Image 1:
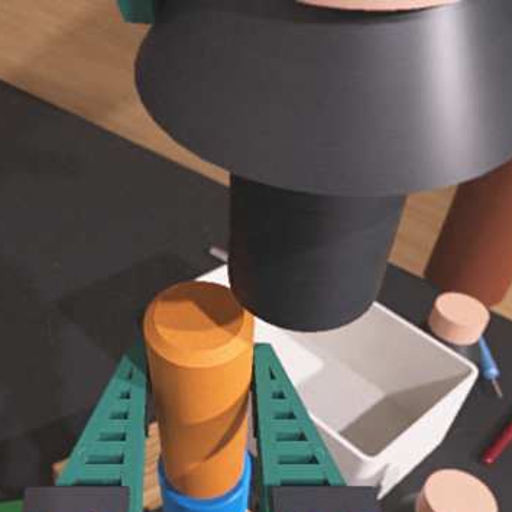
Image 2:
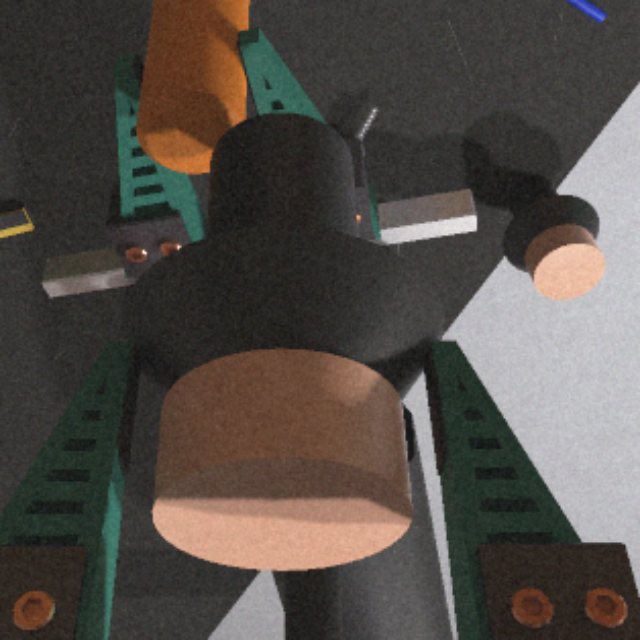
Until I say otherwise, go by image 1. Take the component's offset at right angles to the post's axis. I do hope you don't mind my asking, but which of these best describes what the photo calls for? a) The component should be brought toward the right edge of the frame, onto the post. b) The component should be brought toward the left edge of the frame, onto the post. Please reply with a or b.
b

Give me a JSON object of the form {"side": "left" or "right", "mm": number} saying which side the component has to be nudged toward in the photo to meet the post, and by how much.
{"side": "left", "mm": 17}
